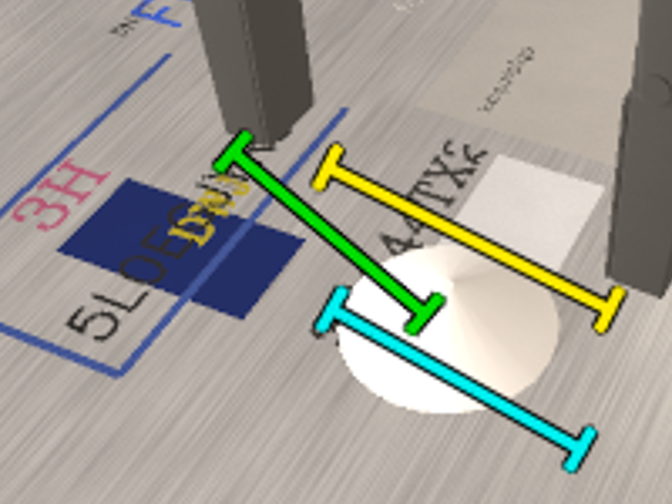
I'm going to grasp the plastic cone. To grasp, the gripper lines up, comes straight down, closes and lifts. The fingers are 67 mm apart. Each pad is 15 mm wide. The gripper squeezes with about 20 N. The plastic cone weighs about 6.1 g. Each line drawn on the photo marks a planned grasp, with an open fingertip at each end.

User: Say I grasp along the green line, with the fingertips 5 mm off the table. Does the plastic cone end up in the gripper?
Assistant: No
